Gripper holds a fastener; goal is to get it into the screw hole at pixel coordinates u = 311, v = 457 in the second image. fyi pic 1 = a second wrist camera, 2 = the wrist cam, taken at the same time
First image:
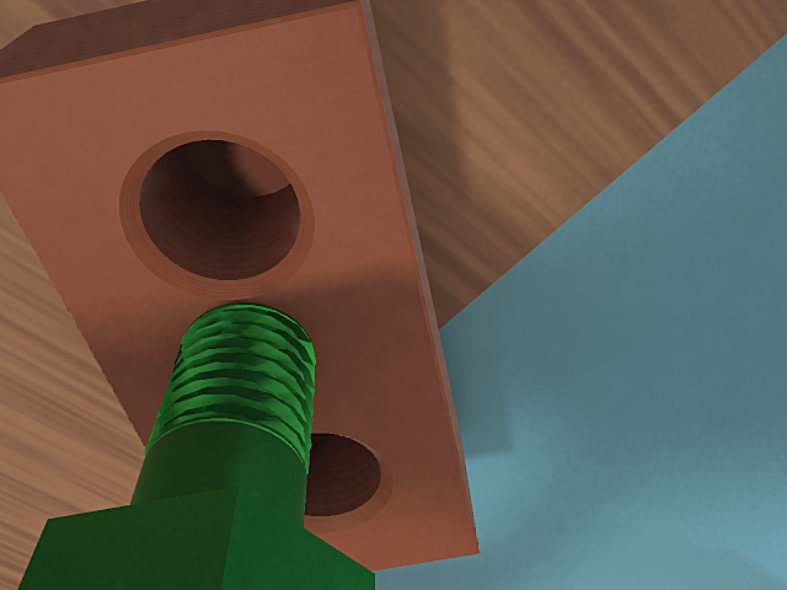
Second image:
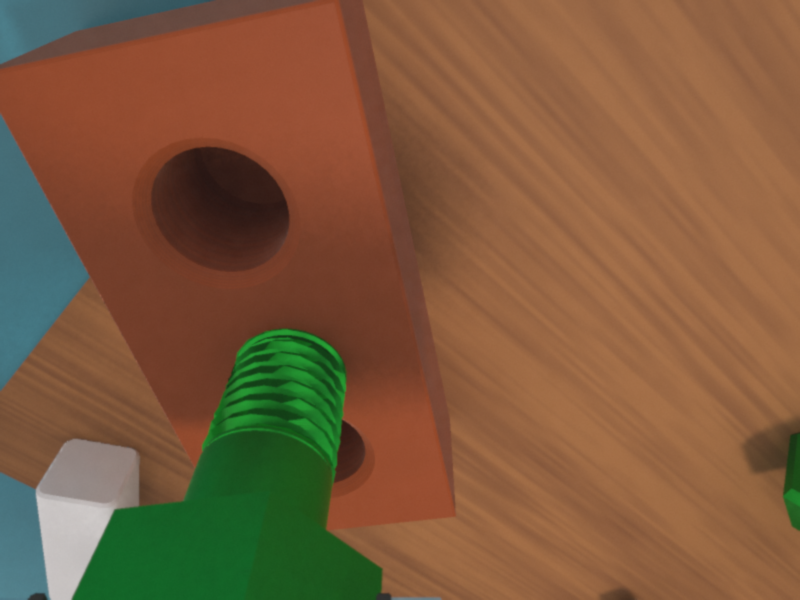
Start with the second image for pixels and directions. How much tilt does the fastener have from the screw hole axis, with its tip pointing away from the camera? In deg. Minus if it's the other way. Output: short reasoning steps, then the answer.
If it were straight, the fastener would be seen about 41° from end-on
It's seen about 41° from end-on
Its tail end leans 41 - 41 = 0°
=> 0

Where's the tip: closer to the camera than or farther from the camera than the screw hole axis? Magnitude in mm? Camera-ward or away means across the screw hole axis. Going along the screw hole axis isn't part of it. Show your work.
The second image: tip at (292, 370), screw hole at (311, 457)
The first image: tip at (249, 353), screw hole at (218, 221)
Let g be the gap along the axis, d the offset away from the second image's camera, and s the offset to the right in the second image
s ≈ -6.7 mm
In the second image it looks -14.0 mm out along the axis: 0.75 g + 0.66 d + 0.02 s = -14.0
In the first image it looks 17.0 mm out along the axis: 0.51 g - 0.85 d + 0.14 s = 17.0
Solving: g = 0.1 mm, d = -21.1 mm
=> Closer, 21.1 mm

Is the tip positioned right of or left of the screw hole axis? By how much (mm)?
Left, 6.7 mm

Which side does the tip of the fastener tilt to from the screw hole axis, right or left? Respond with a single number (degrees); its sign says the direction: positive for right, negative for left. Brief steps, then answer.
Tip at (292, 370)
30 mm back along its center line: (255, 514)
If it were straight, that would be at (255, 514)
The difference has a component of 0.0 px left
At about 7.48 px/mm, that's 0.0 / 7.48 = 0.0 mm
Its tail end leans asin(0.0 / 30) = 0° that way
=> 0

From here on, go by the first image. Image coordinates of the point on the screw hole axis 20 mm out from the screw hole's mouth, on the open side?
(189, 311)

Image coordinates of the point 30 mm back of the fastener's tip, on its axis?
(217, 521)

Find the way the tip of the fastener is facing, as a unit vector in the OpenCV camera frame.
[-0.05, -0.56, 0.83]

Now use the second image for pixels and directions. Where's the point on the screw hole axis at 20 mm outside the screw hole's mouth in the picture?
(294, 548)

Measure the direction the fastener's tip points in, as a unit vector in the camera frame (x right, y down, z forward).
[0.02, -0.55, 0.83]

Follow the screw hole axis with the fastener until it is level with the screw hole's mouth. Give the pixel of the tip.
(292, 370)

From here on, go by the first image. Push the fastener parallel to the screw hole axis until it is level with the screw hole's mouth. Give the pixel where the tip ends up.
(249, 353)

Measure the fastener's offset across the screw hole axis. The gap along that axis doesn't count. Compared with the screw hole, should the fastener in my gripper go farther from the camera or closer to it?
It should go closer to the camera.

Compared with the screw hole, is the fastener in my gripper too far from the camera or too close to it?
It's too far from the camera.
